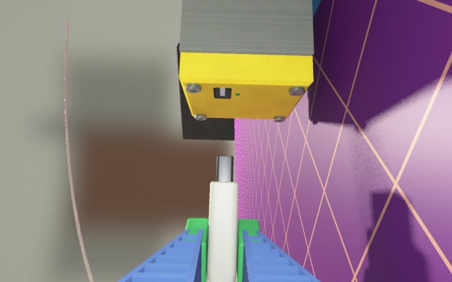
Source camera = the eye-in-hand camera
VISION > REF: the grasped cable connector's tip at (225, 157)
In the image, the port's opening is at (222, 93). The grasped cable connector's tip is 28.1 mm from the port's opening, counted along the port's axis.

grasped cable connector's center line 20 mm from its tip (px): (223, 203)
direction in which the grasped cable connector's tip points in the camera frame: [0.03, -0.98, 0.20]
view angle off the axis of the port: 69°
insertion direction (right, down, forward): [0.02, -0.98, 0.20]
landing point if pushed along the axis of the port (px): (226, 97)
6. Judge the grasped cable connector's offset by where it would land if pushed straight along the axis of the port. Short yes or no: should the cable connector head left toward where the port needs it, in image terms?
Yes
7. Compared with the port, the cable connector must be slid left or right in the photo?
Left
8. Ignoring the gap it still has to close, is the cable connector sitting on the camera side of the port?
No
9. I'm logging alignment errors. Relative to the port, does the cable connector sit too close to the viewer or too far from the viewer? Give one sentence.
It sits too far from the viewer.
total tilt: 0°
